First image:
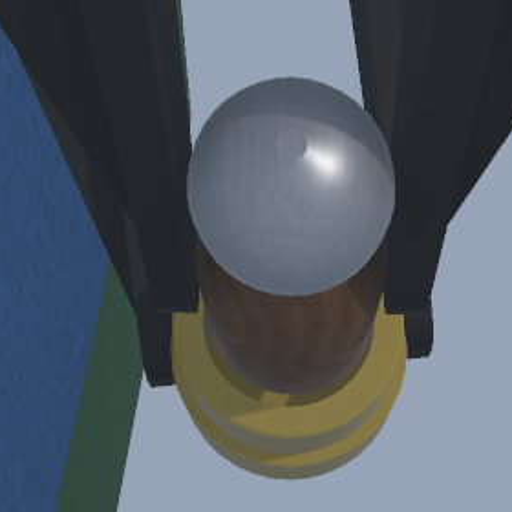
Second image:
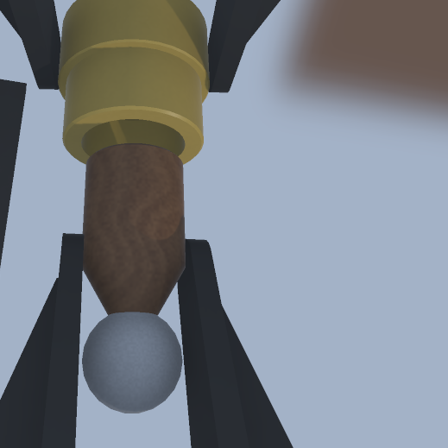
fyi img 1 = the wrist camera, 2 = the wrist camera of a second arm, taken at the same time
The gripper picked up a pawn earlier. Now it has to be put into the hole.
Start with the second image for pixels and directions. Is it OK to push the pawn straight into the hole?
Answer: Yes. It's lined up and straight, so guide it straight in.
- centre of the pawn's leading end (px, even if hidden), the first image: [291, 315]
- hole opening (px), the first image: [288, 322]
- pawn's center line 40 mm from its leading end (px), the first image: [291, 145]
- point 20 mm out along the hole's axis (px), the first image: [287, 259]
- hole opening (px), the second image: [133, 145]
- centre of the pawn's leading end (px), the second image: [134, 164]
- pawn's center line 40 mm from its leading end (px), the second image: [131, 412]
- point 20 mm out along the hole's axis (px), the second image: [131, 255]
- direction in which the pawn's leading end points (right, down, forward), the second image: [0.00, -0.93, 0.36]
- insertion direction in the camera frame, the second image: [0.00, -0.93, 0.36]
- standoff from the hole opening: 4 mm
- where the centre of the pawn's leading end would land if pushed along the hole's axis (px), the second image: [135, 146]
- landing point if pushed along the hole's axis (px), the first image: [291, 324]
